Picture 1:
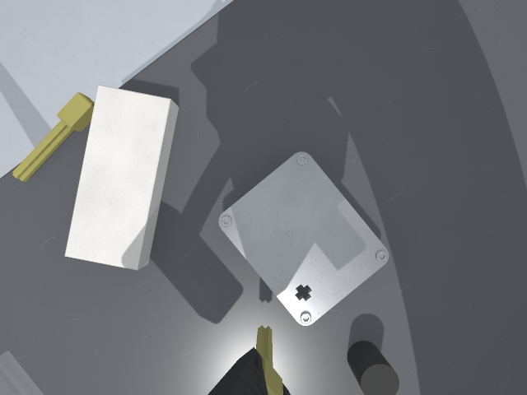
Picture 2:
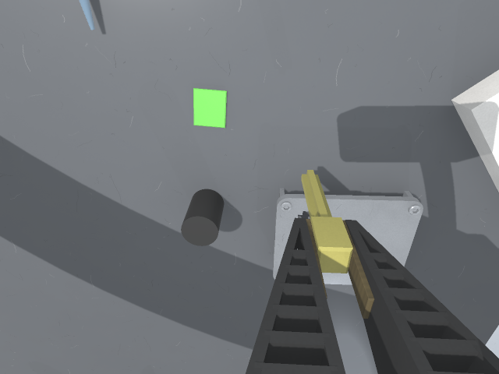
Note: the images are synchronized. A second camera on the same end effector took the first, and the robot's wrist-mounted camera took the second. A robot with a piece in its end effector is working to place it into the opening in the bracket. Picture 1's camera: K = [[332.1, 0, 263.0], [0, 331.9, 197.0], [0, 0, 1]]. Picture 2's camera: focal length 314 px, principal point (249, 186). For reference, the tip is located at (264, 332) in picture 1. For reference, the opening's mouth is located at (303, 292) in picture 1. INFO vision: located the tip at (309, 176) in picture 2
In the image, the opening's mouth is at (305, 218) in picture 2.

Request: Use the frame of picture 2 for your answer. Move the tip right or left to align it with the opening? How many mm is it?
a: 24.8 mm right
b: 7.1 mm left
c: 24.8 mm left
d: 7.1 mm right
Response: b
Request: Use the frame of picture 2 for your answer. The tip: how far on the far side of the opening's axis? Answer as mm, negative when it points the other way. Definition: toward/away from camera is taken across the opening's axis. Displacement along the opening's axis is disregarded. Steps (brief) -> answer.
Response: Picture 2: tip at (309, 176), opening at (305, 218)
Picture 1: tip at (264, 332), opening at (303, 292)
Let g be the gap along the axis, d the offset away from picture 2's camera, and s the offset to the right in picture 2
s ≈ 7.1 mm
In picture 2 it looks -21.5 mm out along the axis: 0.59 g + 0.81 d - 0.02 s = -21.5
In picture 1 it looks 12.2 mm out along the axis: 0.3 g - 0.51 d - 0.81 s = 12.2
Solving: g = 6.7 mm, d = -31.3 mm
Answer: -31.3
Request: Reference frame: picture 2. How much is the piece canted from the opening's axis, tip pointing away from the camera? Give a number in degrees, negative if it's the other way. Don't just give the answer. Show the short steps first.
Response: If it were straight, the piece would be seen about 29° from end-on
It's seen about 28° from end-on
Its rear end leans 29 - 28 = 1° towards the camera, so its tip points away from the camera
Answer: 1
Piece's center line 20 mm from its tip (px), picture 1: (264, 348)
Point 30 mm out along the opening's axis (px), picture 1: (310, 309)
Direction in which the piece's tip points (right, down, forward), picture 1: [0.02, -0.01, 1.00]
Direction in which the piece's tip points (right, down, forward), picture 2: [0.04, -0.48, 0.87]
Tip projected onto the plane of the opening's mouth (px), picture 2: (307, 171)
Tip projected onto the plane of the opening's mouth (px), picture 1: (264, 328)
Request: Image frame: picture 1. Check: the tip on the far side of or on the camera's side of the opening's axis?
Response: Far side
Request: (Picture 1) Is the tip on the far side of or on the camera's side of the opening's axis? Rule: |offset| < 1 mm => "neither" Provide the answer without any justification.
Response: Far side
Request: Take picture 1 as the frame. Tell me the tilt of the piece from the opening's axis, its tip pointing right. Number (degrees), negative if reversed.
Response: 1
